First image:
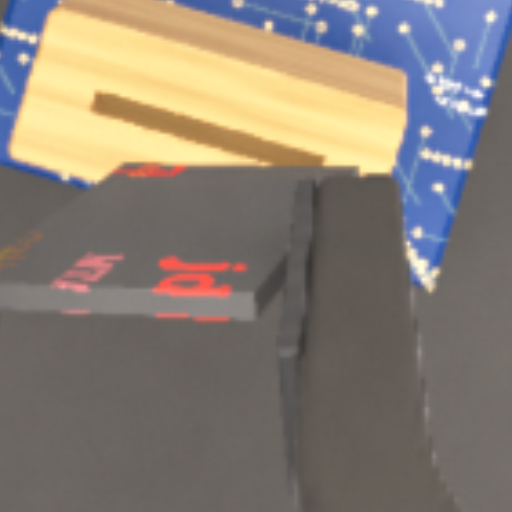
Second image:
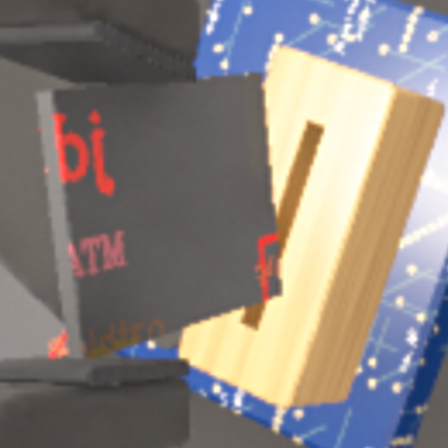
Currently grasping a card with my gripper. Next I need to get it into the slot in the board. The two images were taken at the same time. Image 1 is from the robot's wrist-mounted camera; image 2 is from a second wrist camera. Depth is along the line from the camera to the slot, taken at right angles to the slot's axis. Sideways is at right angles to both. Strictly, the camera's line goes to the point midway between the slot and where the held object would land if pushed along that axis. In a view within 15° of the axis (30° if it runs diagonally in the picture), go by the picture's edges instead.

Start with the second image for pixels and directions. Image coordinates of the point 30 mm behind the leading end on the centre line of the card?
[75, 225]
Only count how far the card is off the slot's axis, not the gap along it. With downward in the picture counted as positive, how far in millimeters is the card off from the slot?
-4.3 mm
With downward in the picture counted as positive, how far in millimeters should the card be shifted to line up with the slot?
+4.3 mm
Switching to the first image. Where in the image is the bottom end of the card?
[240, 174]
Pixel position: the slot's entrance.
[207, 135]
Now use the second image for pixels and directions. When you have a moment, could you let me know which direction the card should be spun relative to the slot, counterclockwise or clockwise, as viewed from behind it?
Clockwise
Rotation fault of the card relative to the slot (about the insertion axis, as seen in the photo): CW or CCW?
CCW
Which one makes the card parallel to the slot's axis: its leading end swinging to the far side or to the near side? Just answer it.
Far side
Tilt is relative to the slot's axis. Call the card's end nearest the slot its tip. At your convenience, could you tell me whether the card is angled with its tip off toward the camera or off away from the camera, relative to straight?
Toward
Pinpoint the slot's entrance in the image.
[281, 226]
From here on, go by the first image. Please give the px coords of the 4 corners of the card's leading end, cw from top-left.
[124, 161], [359, 166], [360, 188], [125, 183]
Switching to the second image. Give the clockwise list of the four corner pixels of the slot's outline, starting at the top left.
[306, 120], [324, 126], [256, 331], [239, 323]
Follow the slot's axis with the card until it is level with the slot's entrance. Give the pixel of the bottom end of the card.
[296, 190]
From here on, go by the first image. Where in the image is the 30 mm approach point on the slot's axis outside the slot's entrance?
[156, 257]
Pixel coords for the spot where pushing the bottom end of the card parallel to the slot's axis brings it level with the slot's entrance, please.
[248, 151]
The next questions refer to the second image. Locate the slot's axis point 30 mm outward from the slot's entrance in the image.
[116, 205]
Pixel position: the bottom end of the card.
[266, 185]
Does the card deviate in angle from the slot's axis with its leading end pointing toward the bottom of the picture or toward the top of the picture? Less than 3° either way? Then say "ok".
Up
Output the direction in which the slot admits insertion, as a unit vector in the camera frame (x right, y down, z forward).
[0.43, 0.02, 0.90]
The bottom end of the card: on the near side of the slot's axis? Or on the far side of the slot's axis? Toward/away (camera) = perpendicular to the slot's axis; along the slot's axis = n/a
Near side
